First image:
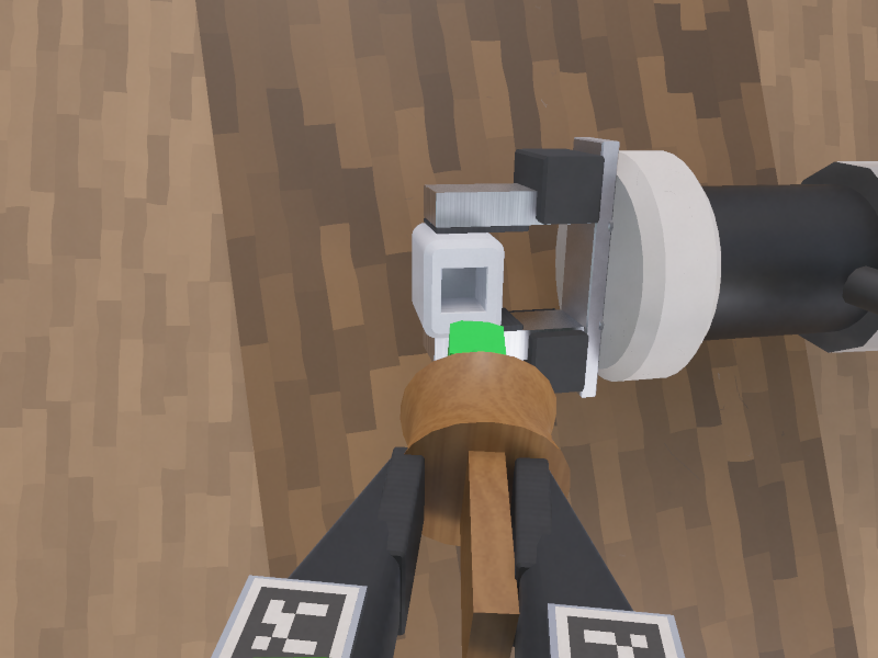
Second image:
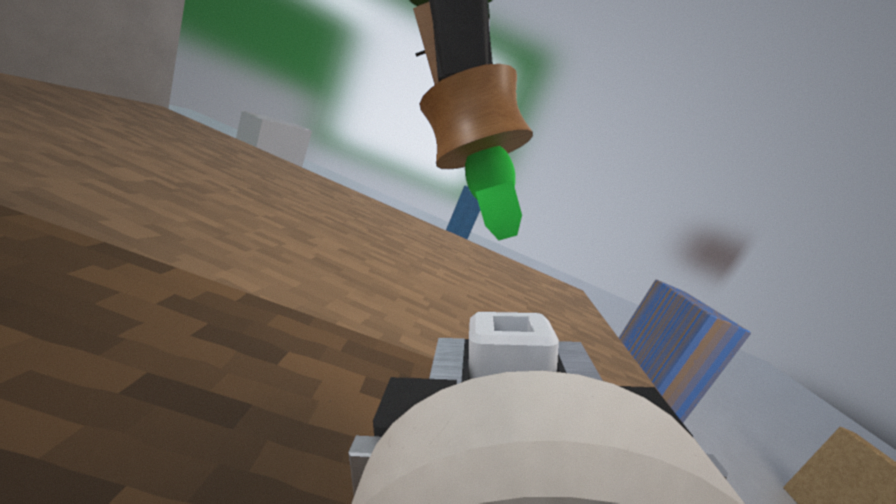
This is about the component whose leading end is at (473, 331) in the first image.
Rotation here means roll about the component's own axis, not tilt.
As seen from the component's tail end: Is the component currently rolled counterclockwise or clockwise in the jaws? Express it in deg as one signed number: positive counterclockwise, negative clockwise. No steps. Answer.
-3
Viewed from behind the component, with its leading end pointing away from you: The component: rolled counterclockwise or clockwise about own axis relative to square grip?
clockwise
